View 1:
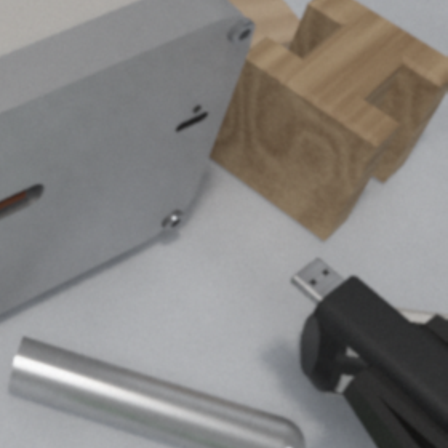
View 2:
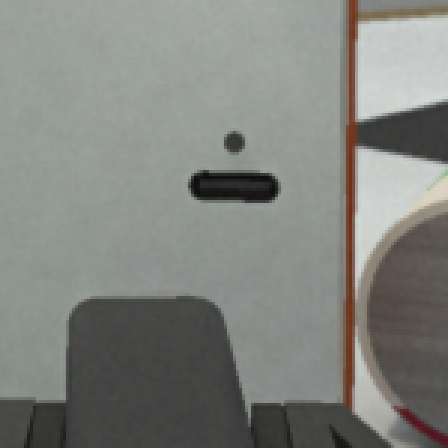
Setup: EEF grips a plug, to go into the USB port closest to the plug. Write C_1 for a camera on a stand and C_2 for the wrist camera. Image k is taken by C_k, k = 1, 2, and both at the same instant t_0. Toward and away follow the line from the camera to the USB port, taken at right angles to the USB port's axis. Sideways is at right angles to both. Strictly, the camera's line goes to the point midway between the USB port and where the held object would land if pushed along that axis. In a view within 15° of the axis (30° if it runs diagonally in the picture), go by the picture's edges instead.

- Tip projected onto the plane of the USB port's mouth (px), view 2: (185, 182)
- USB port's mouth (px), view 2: (234, 186)
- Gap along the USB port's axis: 3.97 cm
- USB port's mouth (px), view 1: (191, 121)
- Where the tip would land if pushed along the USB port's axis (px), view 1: (174, 129)

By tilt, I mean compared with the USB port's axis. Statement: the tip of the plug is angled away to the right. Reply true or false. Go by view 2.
false
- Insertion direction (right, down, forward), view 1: [-0.51, -0.69, 0.52]
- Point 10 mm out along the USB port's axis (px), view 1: (222, 154)
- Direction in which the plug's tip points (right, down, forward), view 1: [-0.62, -0.62, 0.48]
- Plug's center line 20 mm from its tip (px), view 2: (152, 392)
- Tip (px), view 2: (142, 306)

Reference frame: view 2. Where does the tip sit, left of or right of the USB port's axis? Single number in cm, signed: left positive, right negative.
+0.47

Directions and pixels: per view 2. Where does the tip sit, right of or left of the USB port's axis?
Left
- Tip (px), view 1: (303, 269)
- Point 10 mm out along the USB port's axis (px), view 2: (227, 213)
